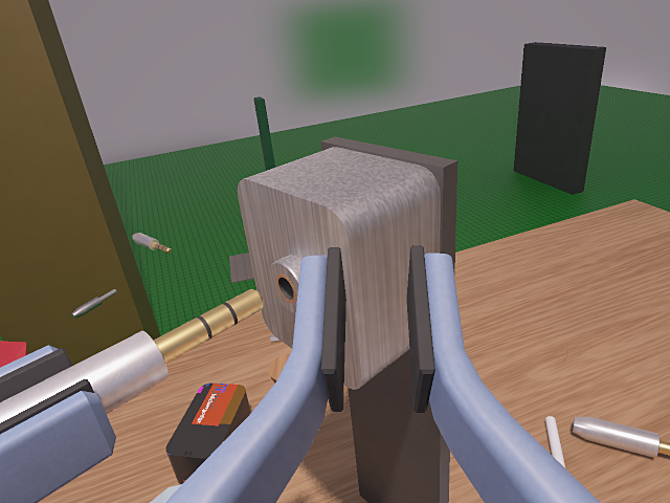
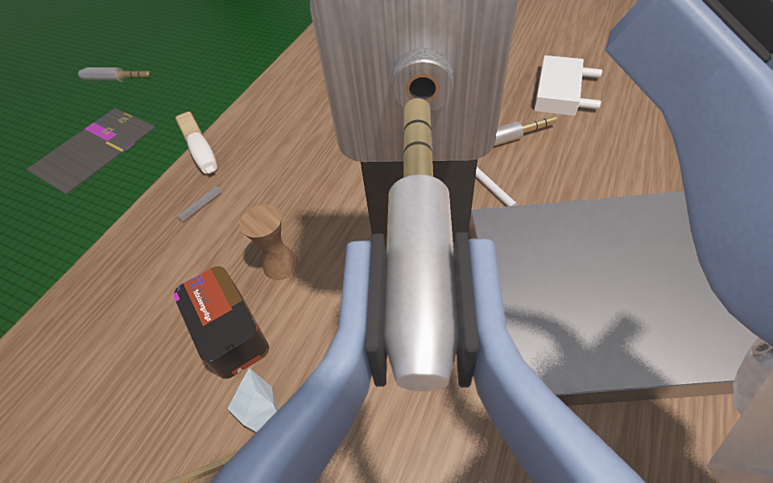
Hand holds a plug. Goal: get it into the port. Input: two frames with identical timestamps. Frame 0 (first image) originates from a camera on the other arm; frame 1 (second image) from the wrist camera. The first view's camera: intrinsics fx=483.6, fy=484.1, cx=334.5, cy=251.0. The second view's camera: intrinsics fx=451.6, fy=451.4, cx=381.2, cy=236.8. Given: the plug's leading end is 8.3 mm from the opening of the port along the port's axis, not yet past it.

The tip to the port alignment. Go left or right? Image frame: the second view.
right
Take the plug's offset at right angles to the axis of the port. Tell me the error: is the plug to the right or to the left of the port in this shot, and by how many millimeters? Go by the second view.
To the left, 1.3 millimeters
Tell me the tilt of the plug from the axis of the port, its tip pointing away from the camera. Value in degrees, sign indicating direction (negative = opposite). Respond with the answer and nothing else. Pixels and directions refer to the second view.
0
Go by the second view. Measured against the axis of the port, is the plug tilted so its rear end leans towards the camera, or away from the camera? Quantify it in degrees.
0 deg
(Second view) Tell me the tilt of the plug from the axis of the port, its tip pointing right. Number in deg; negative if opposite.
-1
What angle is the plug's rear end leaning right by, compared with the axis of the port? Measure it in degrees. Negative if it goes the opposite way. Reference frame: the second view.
+1
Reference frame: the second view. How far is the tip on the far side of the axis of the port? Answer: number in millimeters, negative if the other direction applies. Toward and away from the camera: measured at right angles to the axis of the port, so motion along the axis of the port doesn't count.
-0.6
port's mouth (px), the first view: (286, 288)
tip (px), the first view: (258, 298)
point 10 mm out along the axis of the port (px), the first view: (256, 304)
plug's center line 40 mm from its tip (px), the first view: (112, 378)
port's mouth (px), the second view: (422, 88)
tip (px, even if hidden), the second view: (417, 106)
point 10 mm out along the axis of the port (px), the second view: (422, 113)
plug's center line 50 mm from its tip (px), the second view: (420, 278)
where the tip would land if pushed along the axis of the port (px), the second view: (417, 86)
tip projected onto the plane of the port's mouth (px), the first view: (283, 285)
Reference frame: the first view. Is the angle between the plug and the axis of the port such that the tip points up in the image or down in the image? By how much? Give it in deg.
up, 1 deg
